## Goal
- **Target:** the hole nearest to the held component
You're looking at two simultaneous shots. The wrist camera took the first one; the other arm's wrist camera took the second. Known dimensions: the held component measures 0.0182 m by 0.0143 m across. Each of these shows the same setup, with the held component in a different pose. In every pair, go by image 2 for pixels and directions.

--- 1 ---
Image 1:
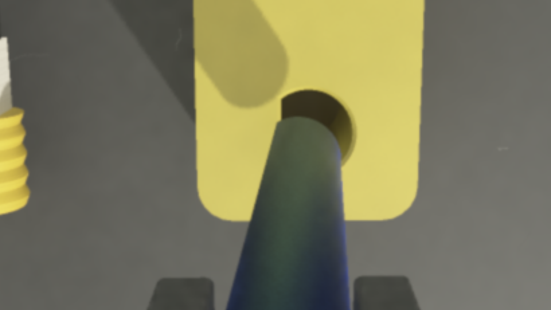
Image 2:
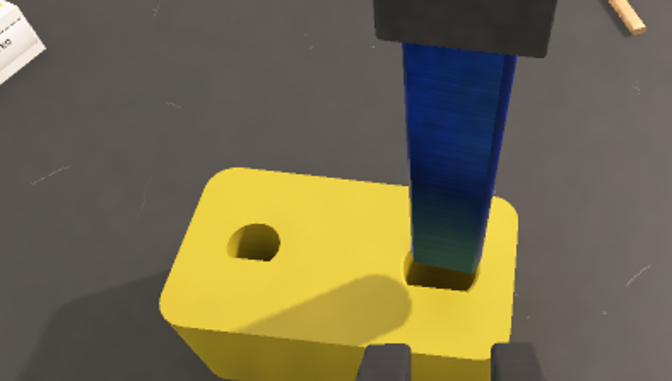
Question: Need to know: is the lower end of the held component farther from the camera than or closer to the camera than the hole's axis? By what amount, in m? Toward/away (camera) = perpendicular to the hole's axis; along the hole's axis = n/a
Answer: Closer, 0.0028 m

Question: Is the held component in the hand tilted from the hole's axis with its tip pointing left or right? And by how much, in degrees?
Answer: Left, 1°

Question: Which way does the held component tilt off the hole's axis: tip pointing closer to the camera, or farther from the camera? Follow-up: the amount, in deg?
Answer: Farther, 3°

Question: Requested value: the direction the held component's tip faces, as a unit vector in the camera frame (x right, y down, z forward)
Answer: [-0.08, 0.50, 0.87]

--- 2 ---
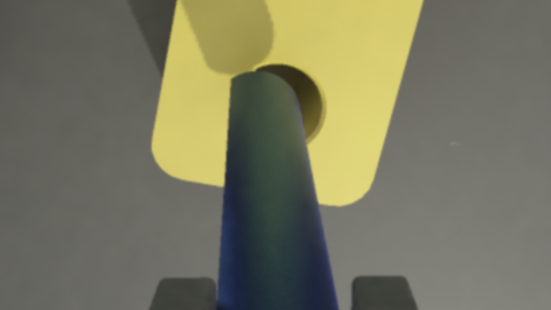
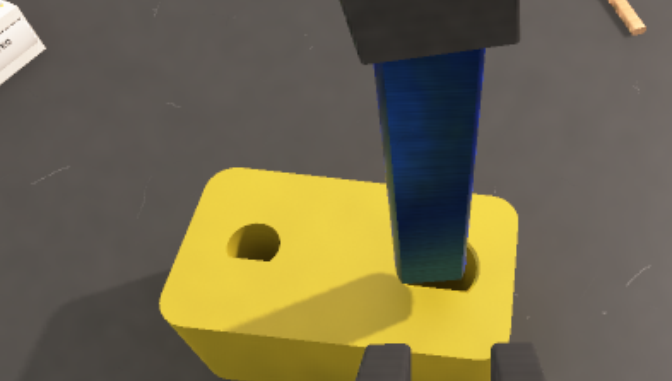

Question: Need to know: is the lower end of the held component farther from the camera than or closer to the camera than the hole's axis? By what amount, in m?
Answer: Closer, 0.0049 m

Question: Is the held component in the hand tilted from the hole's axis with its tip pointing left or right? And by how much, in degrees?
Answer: 0°

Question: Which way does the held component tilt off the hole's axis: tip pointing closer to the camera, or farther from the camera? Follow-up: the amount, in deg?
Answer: 0°

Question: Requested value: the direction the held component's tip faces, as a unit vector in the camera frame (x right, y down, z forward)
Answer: [-0.06, 0.54, 0.84]

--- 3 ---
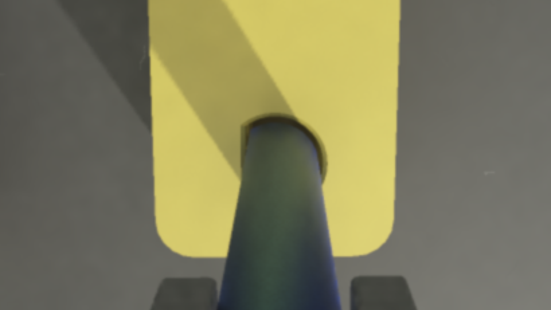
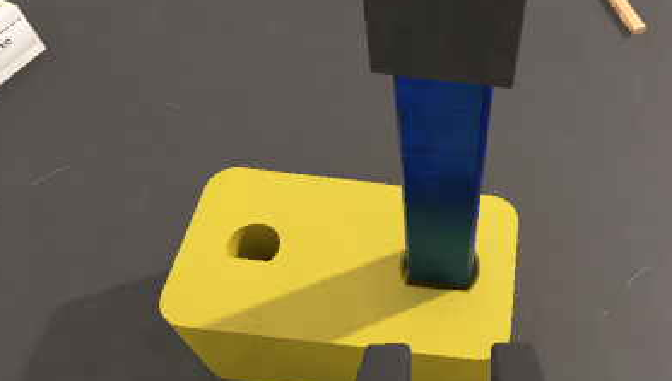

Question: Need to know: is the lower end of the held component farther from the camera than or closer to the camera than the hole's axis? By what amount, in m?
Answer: 0.0000 m

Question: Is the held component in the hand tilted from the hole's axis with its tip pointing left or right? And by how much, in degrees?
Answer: 0°

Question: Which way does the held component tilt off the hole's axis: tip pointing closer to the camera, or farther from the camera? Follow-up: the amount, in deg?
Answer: 0°

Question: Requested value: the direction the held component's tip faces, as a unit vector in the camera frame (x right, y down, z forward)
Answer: [-0.06, 0.54, 0.84]

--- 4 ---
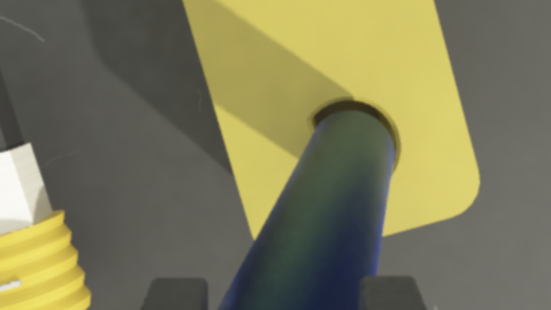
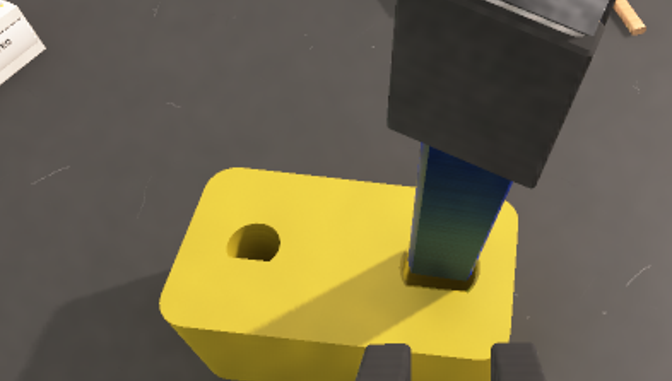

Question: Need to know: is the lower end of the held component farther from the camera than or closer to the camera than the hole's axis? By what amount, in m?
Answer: 0.0000 m

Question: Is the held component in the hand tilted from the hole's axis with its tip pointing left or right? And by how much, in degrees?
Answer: Left, 4°

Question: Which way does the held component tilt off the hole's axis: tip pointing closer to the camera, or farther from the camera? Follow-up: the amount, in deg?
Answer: Farther, 11°

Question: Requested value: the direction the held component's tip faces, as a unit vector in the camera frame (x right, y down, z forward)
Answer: [-0.14, 0.37, 0.92]
